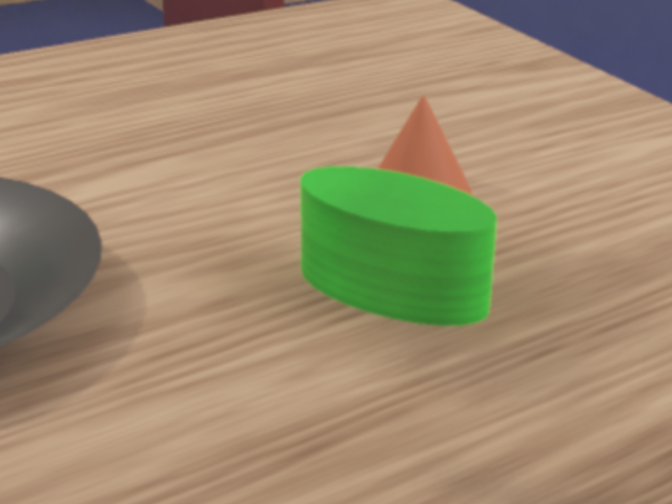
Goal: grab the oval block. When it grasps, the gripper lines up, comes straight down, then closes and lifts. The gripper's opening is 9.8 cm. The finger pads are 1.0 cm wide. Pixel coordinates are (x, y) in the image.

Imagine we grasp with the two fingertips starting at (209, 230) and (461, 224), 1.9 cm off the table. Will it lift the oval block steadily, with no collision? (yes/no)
no
